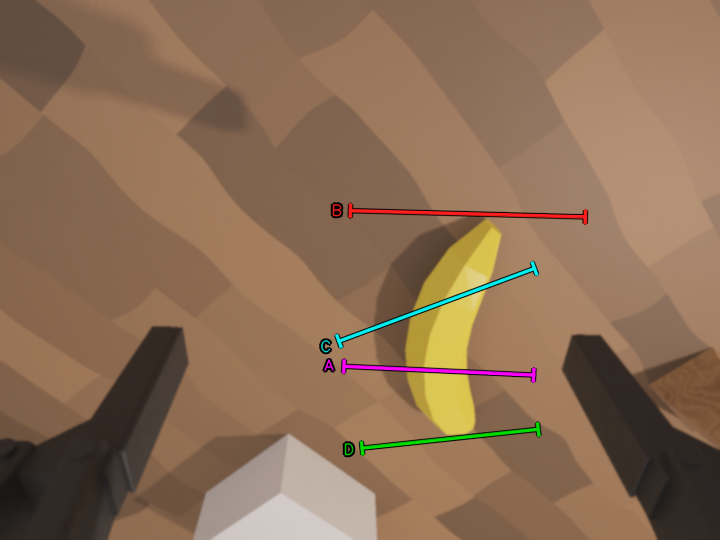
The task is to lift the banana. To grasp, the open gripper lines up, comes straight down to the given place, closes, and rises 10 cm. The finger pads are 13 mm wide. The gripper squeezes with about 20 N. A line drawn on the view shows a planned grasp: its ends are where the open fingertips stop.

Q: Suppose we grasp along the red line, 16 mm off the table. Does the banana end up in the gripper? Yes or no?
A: No
